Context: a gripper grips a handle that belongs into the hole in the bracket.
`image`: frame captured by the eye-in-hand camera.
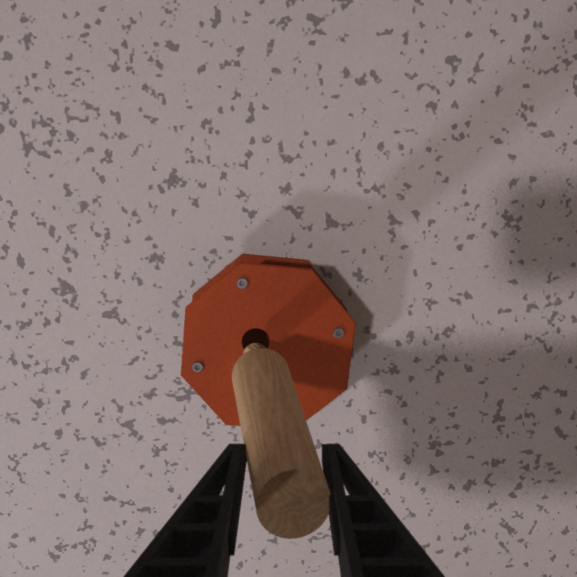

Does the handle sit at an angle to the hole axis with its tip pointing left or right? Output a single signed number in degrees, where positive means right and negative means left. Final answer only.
-5
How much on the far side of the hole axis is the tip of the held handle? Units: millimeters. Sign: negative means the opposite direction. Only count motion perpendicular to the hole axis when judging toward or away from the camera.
2.9
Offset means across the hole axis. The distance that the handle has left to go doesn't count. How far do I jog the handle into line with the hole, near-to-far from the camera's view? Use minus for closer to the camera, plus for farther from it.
-2.9 mm
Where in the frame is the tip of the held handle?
[255, 354]
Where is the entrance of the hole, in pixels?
[255, 341]
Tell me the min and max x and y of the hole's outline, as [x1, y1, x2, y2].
[241, 328, 269, 355]
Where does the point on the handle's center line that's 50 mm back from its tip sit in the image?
[268, 406]
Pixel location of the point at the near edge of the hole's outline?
[256, 328]
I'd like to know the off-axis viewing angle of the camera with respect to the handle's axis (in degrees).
19°
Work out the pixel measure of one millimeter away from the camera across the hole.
2.4
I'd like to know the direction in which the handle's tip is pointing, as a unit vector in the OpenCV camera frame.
[-0.13, -0.19, 0.97]
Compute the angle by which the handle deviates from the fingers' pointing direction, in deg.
7°
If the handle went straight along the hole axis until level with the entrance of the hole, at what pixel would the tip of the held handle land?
[255, 348]
